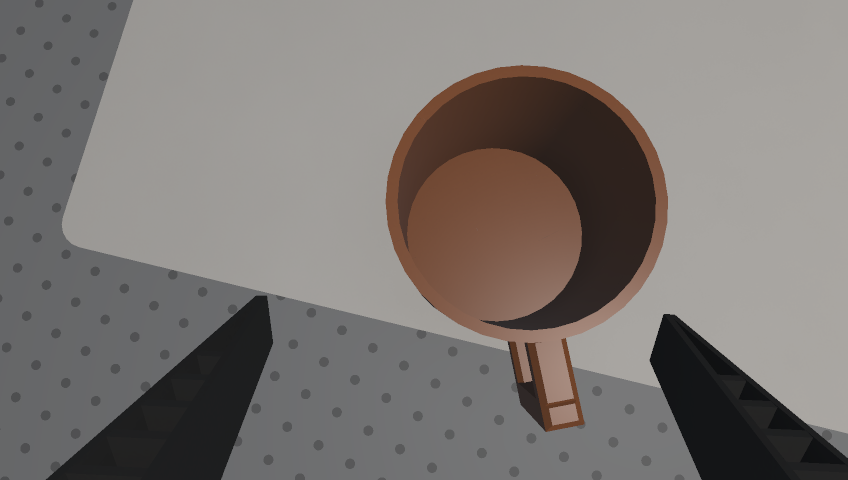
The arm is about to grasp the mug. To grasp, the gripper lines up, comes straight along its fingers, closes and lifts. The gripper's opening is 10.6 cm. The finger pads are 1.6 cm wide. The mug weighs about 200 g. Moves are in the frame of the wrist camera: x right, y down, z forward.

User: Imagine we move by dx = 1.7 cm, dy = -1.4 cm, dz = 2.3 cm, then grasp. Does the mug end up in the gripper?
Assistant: Yes.

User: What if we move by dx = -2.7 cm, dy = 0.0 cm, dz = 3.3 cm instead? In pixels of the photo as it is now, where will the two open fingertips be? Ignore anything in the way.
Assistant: [220, 305] and [533, 319]

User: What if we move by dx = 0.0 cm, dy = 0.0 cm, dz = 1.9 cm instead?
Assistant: [288, 310] and [628, 326]
